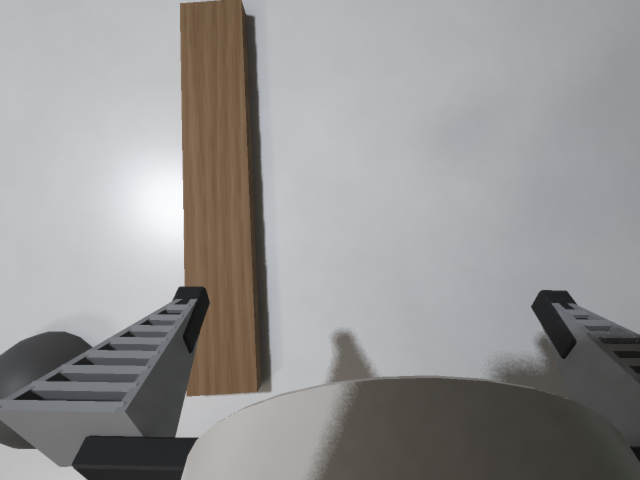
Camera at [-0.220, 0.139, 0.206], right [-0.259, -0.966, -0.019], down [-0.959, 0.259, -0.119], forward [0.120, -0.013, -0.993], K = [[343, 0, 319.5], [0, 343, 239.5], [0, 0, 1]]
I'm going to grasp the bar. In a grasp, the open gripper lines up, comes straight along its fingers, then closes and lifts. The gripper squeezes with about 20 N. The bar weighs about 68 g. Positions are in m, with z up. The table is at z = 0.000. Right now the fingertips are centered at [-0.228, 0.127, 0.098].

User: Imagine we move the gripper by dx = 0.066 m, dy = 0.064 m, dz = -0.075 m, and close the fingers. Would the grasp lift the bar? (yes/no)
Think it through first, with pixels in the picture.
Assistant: Open fingertips: [116, 202] and [299, 203]
Their height above the table: 0.023 m
Way in: clear.
Between the pads: nothing. They close 0.012 m short of it.
Answer: no

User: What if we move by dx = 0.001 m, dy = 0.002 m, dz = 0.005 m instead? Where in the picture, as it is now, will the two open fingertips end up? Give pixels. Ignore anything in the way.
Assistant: [196, 294] and [536, 298]

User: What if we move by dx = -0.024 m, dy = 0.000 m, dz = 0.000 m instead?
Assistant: [225, 370] and [560, 376]

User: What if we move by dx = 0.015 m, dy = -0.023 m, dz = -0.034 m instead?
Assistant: [281, 242] and [526, 244]
